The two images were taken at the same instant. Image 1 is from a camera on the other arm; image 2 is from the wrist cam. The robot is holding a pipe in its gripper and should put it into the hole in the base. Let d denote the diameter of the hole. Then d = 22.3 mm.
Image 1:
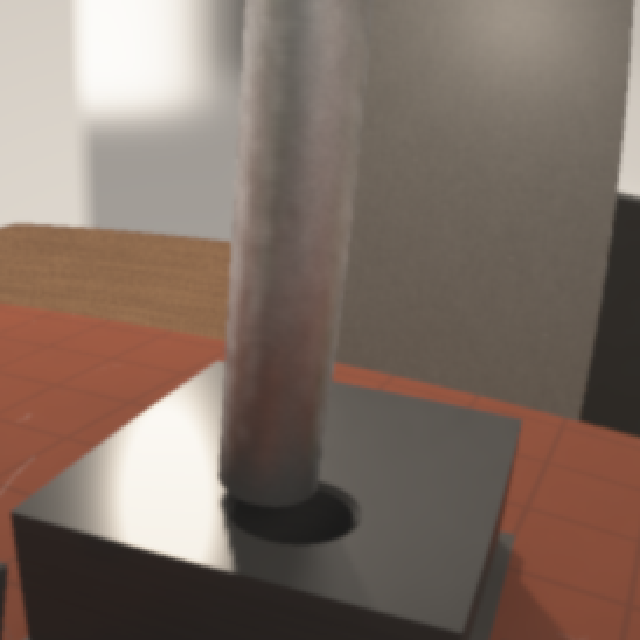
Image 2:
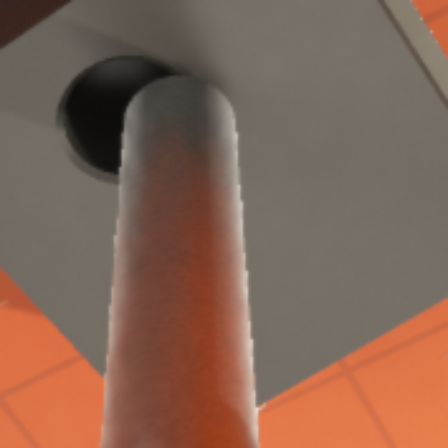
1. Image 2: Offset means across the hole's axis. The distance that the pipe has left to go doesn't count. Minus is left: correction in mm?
-8.4 mm
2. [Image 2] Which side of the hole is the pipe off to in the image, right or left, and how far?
Right, 8.4 mm
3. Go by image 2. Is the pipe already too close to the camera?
No
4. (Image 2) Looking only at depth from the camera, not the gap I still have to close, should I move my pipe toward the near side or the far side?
Toward the near side.
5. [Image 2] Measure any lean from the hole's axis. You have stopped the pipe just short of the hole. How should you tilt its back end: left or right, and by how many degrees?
Right, 5°
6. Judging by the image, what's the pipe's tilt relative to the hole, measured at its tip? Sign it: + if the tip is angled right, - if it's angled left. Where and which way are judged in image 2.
5°
